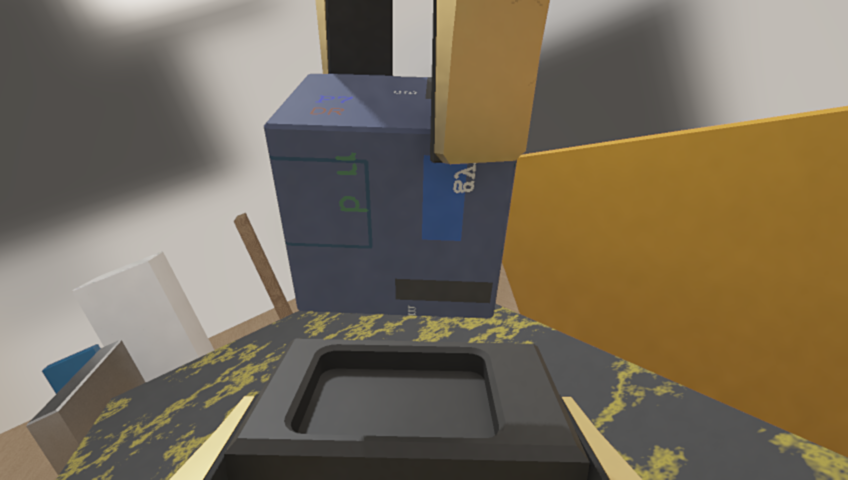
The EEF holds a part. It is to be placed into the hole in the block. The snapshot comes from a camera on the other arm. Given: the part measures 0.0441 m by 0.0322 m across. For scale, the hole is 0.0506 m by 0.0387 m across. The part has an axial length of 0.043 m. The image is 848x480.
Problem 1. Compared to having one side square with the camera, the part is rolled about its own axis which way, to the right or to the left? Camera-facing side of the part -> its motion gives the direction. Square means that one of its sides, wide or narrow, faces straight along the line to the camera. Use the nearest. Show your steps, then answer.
Across its leading end, its midline runs from (315, 268) to (485, 274)
Square to the camera, that would run from (313, 272) to (485, 270)
So it's rolled about 5° to the left
Answer: Left

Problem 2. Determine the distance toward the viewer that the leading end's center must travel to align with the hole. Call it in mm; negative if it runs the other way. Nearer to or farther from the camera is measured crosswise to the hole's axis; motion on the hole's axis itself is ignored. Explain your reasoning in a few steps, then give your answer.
Leading end at (400, 271), hole at (399, 383)
Gap along the axis ≈ 33.1 mm
Pushed straight in, it lands at (400, 386)
Its miss has a component of 3.0 px toward the viewer
Scale that way ≈ 2.15 px/mm
Offset = 3.0 / 2.15 = 1.4 mm
Answer: -1.4

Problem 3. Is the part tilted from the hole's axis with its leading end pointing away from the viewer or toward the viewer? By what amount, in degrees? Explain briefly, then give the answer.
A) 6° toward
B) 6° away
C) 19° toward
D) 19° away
If it were straight, the part would be seen about 70° from end-on
It's seen about 51° from end-on
Its rear end leans 70 - 51 = 19° toward the viewer, so its leading end points away from the viewer
Answer: D

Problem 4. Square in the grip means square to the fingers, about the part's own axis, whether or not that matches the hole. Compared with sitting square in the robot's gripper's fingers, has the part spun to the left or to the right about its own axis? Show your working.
Across its leading end, its midline runs from (315, 268) to (485, 274)
Square in the fingers, that would run from (318, 300) to (469, 247)
So it's rolled about 33° to the left
Answer: Left
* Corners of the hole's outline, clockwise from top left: (322, 346), (483, 349), (502, 434), (285, 429)
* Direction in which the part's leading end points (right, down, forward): [-0.02, 0.82, 0.57]
